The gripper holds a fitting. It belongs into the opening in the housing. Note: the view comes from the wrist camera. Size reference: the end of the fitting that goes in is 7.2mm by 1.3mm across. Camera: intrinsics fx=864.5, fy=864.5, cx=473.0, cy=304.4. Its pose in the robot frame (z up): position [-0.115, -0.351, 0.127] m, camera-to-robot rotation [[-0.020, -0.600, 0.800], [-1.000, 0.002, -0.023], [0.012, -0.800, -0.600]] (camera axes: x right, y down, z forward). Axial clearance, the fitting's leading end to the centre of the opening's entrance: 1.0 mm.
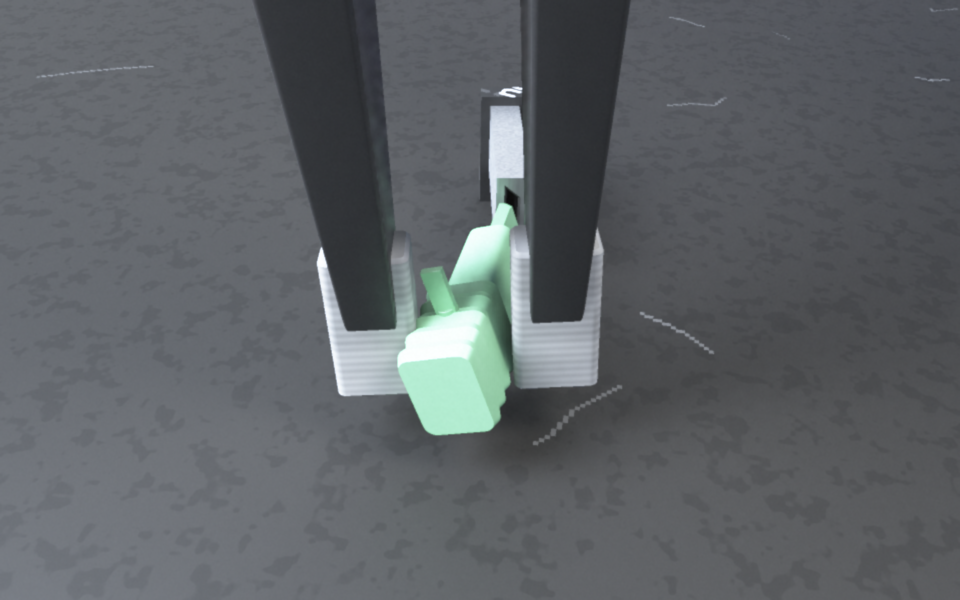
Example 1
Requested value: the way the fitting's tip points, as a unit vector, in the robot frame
[0.97, -0.24, 0.00]
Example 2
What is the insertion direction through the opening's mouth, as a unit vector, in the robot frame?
[1.00, 0.00, 0.00]
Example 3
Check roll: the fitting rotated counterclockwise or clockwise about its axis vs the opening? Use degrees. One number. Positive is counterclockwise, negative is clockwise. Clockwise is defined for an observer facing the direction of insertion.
19
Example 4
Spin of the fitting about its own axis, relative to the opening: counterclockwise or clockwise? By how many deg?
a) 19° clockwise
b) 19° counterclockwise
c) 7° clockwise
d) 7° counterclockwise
b
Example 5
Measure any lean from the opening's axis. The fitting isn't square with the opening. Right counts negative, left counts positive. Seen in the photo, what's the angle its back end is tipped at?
14°
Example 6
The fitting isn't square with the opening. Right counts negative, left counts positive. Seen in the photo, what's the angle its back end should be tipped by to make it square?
-14°
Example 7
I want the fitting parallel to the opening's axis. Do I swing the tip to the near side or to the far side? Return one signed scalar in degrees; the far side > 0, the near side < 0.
-2
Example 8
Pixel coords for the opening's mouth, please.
(511, 212)
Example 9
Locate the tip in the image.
(512, 216)
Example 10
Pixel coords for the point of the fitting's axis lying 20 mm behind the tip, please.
(486, 288)
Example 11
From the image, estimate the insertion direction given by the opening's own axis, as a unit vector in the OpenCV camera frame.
[-0.02, -0.60, 0.80]
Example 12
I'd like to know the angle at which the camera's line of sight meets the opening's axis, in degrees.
31°
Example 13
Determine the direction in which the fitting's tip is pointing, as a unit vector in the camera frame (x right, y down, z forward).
[0.22, -0.58, 0.78]
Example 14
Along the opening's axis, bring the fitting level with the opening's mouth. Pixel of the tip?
(511, 213)
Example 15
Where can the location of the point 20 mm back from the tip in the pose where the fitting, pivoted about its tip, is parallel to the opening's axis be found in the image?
(520, 290)
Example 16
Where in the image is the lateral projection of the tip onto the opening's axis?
(512, 216)
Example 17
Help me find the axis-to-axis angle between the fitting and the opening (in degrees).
14°
